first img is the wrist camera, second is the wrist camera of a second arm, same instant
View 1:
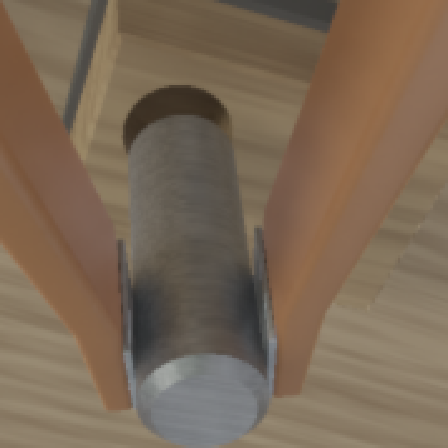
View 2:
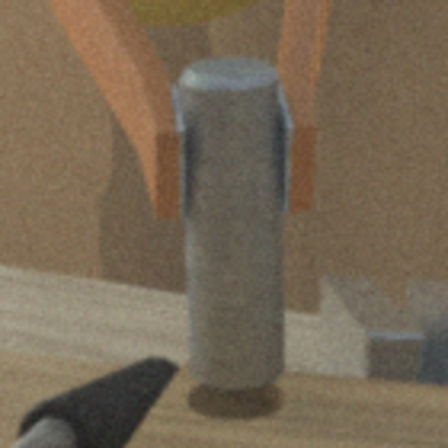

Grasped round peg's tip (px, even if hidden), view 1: (180, 155)
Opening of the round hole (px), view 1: (177, 134)
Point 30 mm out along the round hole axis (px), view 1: (186, 237)
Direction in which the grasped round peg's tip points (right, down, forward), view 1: [-0.03, -0.75, 0.66]
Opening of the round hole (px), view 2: (236, 398)
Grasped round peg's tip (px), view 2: (237, 377)
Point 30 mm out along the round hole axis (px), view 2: (232, 259)
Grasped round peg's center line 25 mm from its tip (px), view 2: (234, 260)
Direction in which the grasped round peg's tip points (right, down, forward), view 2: [0.04, 0.94, 0.34]
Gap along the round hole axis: 5 mm
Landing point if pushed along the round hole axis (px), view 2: (238, 400)
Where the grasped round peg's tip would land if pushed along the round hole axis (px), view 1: (179, 139)

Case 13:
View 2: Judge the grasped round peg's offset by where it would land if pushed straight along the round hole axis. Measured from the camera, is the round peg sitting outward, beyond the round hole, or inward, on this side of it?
Inward

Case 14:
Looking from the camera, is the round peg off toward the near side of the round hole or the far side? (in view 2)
Near side

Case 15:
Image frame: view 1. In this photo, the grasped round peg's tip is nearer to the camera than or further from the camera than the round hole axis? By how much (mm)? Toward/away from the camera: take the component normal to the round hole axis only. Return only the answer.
1 mm further

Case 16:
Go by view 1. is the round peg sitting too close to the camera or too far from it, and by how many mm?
too far from the camera, 1 mm
